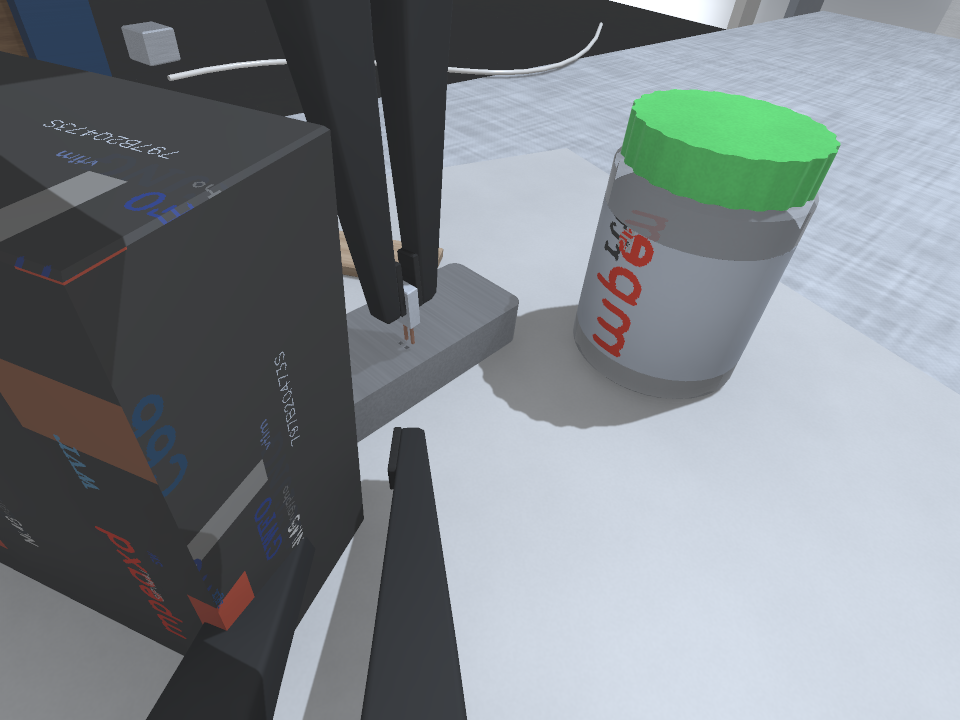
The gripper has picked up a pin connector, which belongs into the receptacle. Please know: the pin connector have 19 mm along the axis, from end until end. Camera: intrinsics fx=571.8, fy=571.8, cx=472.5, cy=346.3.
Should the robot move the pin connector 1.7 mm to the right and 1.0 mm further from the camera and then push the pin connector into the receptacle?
No. That move goes the wrong way. Tilt the pin connector's top 4 degrees to the right and 3 degrees further from the camera, pivoting on its tip. Turn it 3 degrees clockwise, as seen from its top. Move the pin connector 1.7 mm to the left and 1.0 mm further from the camera. Then guide it straight in.
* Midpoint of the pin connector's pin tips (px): [409, 341]
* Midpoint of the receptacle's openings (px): [403, 344]
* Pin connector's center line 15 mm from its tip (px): [405, 299]
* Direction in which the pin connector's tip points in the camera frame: [0.00, 0.72, 0.69]
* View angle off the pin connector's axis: 47 degrees
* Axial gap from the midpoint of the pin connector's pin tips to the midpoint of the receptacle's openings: 2.2 mm
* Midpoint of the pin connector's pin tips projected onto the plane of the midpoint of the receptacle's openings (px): [409, 347]
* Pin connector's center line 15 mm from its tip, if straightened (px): [409, 297]
